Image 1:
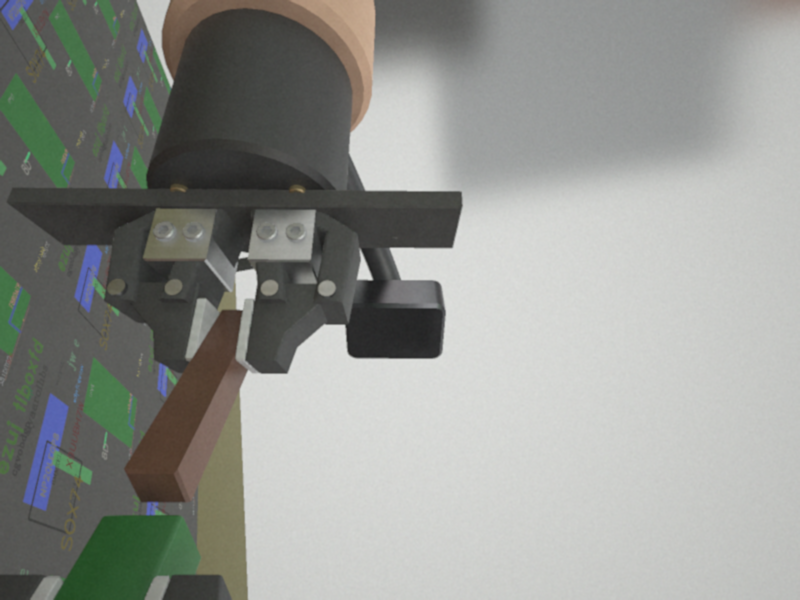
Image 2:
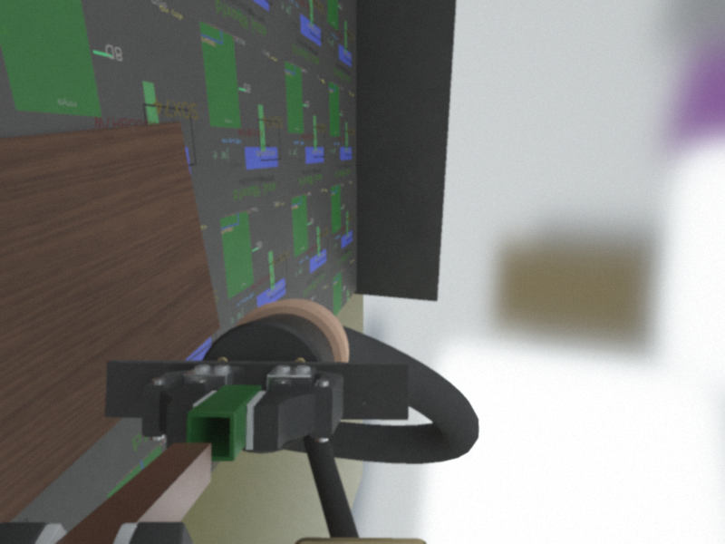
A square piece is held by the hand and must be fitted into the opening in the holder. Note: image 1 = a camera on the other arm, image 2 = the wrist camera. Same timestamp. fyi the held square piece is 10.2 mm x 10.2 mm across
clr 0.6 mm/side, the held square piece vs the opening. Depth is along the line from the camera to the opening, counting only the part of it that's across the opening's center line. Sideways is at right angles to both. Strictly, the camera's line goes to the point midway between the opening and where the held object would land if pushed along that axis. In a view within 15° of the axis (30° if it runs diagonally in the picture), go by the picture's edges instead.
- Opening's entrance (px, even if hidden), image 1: (154, 536)
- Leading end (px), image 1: (156, 488)
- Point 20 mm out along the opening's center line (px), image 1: (197, 447)
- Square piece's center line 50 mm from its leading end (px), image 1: (237, 333)
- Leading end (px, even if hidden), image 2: (193, 461)
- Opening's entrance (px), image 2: (210, 436)
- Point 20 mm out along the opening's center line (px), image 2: (179, 468)
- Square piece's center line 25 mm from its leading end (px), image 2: (143, 513)
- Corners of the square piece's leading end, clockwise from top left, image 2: (176, 444), (209, 444), (209, 477), (176, 477)
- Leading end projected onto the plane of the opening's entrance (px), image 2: (203, 450)
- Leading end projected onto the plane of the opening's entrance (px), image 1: (137, 524)
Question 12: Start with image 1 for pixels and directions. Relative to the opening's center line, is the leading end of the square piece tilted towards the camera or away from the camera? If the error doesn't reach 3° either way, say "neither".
neither
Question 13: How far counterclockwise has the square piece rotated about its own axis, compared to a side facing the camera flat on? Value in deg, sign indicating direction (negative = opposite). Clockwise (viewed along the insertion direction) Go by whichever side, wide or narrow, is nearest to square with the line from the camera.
-31
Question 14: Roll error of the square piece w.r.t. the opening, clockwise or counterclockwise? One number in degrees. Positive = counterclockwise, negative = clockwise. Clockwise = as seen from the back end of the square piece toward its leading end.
1
